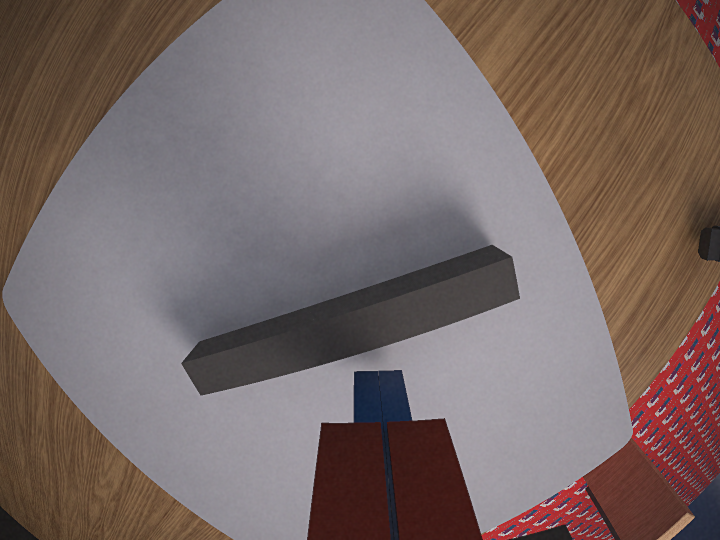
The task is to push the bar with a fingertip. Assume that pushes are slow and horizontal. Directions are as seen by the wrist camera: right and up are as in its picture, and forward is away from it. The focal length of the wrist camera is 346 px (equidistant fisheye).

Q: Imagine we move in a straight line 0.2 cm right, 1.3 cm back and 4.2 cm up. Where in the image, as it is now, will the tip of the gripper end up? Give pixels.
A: (384, 287)

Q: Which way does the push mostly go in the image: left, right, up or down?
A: up

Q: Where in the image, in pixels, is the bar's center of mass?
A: (341, 326)

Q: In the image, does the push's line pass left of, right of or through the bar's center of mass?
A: Right of it

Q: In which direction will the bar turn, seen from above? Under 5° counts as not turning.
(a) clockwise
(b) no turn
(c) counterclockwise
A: c
